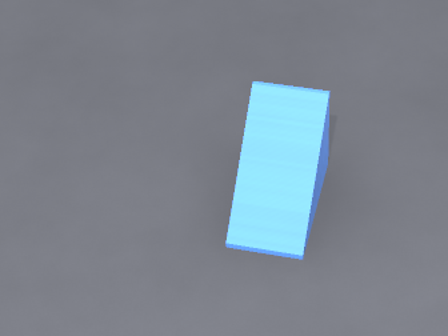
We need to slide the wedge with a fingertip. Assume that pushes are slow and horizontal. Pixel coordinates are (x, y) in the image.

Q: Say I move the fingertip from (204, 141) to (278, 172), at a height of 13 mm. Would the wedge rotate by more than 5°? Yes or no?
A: No

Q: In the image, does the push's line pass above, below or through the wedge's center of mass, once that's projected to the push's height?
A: Through it

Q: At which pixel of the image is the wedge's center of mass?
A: (282, 166)

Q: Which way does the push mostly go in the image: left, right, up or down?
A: right
